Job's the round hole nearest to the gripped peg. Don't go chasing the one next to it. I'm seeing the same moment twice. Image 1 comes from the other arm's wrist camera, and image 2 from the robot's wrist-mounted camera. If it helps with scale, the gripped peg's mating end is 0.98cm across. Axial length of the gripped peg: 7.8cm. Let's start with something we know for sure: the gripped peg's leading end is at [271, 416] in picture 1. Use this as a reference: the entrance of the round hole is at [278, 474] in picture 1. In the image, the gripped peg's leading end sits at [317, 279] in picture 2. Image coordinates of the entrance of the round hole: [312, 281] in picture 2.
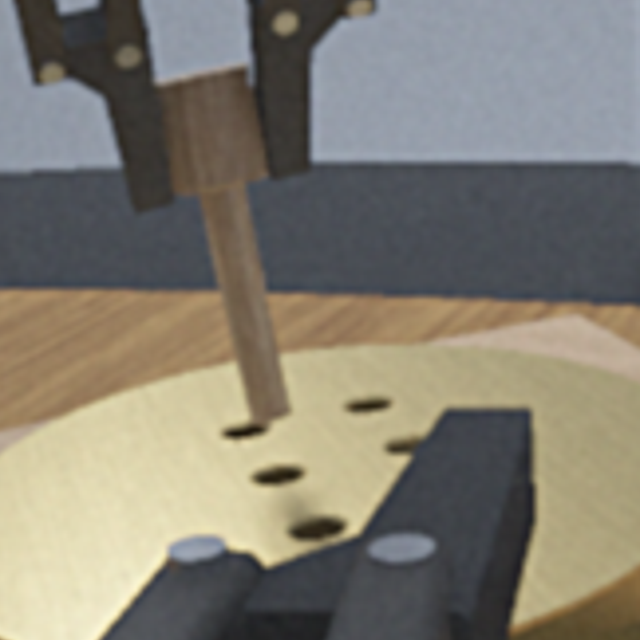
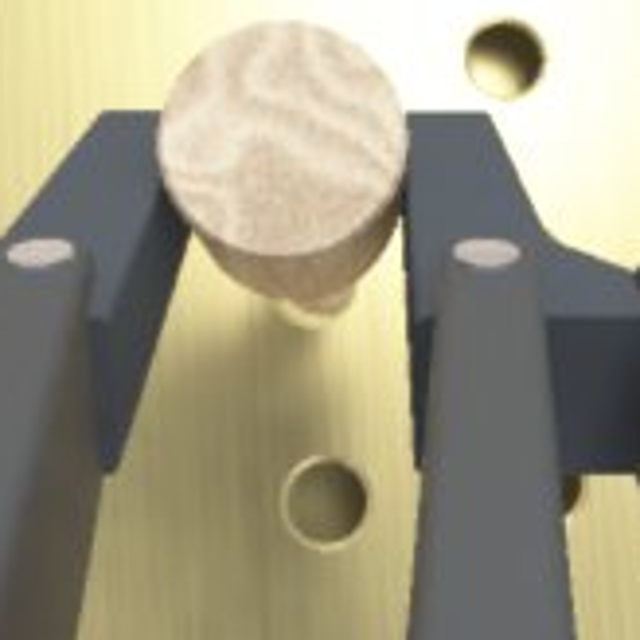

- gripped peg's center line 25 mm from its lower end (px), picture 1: [247, 309]
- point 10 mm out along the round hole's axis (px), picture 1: [272, 434]
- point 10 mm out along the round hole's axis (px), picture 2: [315, 275]
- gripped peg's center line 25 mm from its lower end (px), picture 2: [309, 248]
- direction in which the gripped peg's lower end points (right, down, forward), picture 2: [0.00, 0.22, 0.98]
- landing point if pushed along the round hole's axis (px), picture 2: [312, 287]
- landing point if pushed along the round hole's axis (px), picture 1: [279, 476]
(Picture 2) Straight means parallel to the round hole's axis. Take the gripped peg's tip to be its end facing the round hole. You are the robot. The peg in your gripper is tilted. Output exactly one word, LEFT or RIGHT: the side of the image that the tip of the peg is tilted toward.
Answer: RIGHT
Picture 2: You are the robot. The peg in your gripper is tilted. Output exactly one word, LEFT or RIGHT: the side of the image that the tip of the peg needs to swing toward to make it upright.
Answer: LEFT
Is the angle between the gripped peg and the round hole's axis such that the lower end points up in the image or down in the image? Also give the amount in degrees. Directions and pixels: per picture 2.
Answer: 4° down
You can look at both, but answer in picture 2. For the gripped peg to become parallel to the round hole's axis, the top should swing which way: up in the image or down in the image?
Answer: down
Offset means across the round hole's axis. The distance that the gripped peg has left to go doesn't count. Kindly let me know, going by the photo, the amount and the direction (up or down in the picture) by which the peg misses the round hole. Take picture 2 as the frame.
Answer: Down, 1.0 mm
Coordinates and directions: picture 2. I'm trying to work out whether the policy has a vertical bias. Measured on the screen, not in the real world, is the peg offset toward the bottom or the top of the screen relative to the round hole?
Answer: Bottom
